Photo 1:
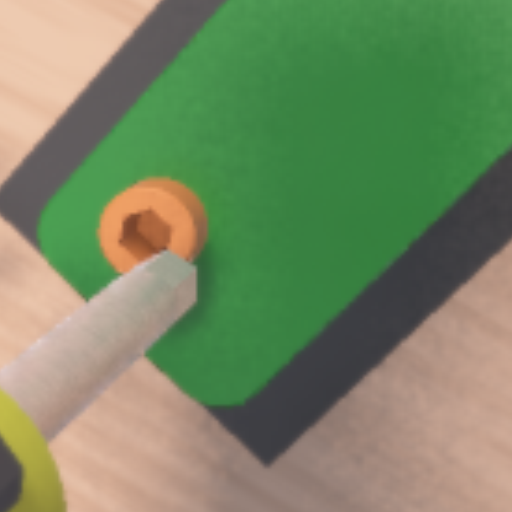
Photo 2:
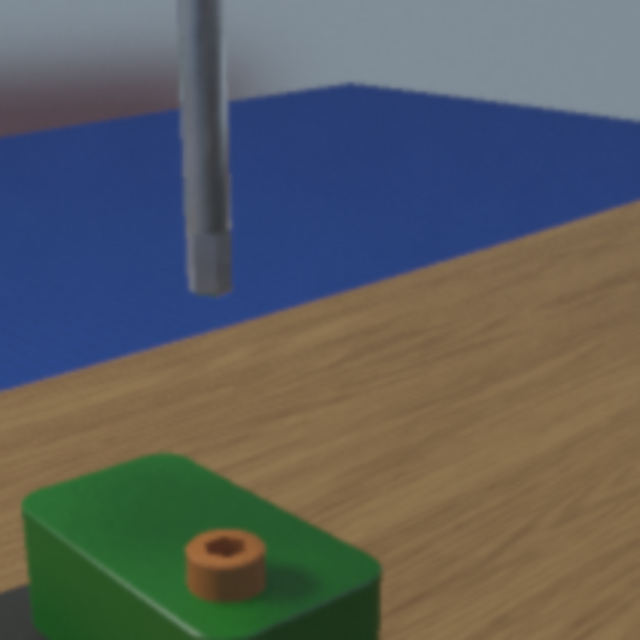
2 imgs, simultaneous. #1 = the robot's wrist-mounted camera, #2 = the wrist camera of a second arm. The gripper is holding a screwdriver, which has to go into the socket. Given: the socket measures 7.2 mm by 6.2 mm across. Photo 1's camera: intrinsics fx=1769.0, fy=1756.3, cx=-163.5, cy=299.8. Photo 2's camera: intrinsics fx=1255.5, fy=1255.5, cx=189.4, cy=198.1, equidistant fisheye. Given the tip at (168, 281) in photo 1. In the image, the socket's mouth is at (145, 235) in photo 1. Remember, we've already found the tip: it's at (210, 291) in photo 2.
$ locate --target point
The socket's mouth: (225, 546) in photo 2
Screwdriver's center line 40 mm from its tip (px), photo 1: (39, 393)
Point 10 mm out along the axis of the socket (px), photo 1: (122, 253)
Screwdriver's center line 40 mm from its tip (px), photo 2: (201, 32)
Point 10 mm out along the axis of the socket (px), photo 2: (223, 489)
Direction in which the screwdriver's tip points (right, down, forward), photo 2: [0.04, 0.97, 0.22]
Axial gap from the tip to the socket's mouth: 37.5 mm
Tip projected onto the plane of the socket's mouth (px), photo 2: (218, 508)
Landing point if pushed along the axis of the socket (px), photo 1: (251, 210)

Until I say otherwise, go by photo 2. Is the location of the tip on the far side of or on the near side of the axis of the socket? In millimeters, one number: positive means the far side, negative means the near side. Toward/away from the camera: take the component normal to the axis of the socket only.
13.5

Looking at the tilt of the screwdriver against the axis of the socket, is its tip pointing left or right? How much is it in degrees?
0°

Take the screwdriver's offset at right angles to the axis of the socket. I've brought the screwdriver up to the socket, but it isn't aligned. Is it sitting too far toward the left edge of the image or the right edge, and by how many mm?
The left edge, 1.0 mm

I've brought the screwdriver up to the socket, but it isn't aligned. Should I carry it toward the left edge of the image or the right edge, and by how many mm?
The right edge, 1.0 mm

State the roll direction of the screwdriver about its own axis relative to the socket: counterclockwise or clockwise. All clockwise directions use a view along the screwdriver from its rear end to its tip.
Counterclockwise
